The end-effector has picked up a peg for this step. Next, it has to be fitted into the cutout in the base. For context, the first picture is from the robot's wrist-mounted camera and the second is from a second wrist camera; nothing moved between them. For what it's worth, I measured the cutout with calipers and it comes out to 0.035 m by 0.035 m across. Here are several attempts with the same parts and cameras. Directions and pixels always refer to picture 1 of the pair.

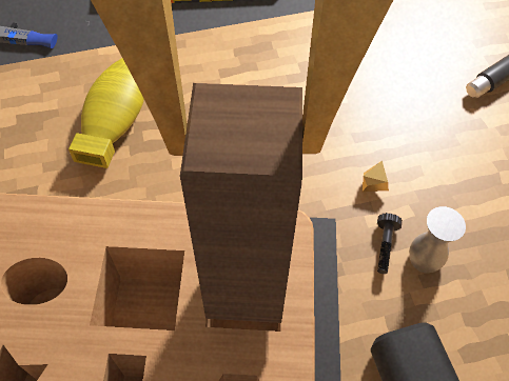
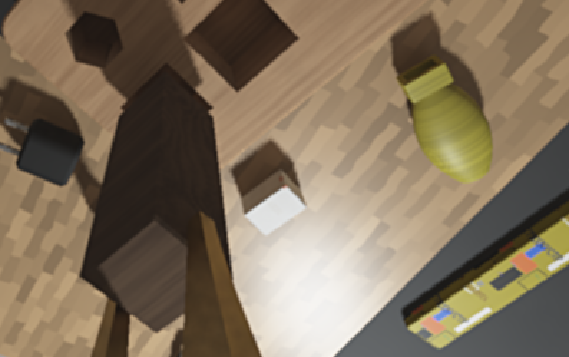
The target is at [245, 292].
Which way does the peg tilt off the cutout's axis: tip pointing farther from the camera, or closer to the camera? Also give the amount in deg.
0°
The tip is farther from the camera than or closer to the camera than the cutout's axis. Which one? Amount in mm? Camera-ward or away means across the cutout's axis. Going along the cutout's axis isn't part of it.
0.0 mm
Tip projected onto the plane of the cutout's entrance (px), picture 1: [245, 292]
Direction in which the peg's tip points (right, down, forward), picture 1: [0.01, 0.57, 0.82]

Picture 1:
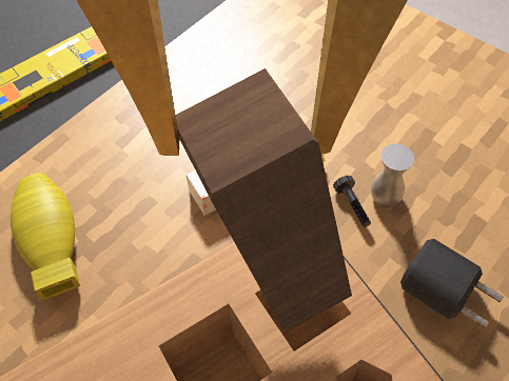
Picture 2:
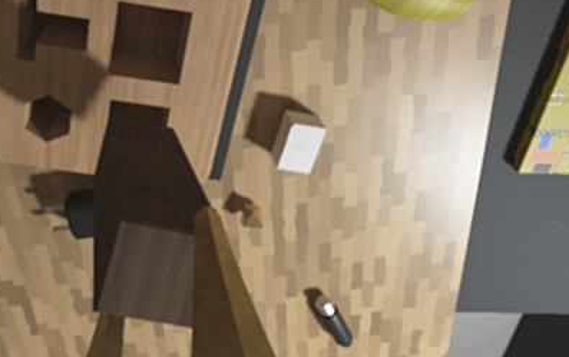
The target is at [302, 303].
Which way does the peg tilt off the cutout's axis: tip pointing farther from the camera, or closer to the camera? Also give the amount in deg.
4° farther
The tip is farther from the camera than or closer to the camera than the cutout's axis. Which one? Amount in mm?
2.7 mm closer
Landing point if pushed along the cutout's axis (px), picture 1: [298, 307]
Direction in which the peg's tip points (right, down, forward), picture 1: [0.23, 0.56, 0.80]

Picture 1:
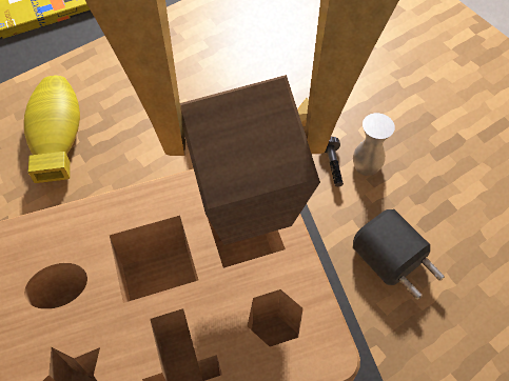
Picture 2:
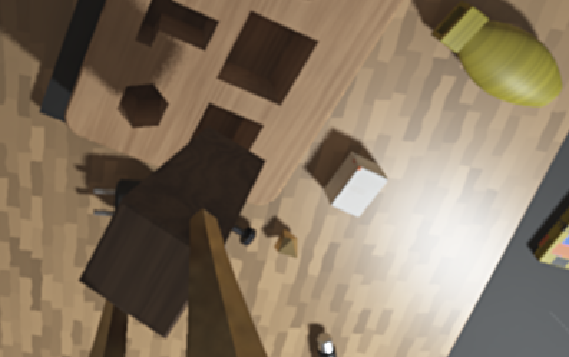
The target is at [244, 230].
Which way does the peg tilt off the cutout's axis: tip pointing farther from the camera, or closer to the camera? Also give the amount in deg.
21° farther
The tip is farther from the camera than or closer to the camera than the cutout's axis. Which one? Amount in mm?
2.8 mm closer
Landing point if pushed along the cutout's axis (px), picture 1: [248, 235]
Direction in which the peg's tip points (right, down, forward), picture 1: [0.02, 0.25, 0.97]

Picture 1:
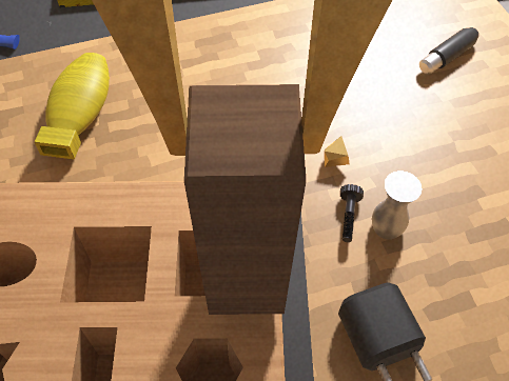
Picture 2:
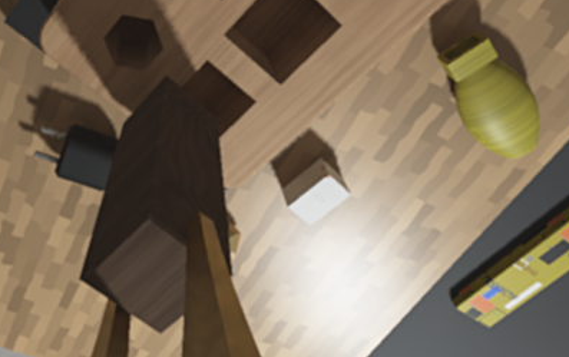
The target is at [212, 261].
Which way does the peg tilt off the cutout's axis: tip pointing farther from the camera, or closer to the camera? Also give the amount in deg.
3° farther
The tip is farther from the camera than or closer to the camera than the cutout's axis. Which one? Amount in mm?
13.5 mm closer
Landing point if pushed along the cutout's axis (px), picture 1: [246, 285]
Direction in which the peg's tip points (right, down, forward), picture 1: [0.01, 0.55, 0.84]
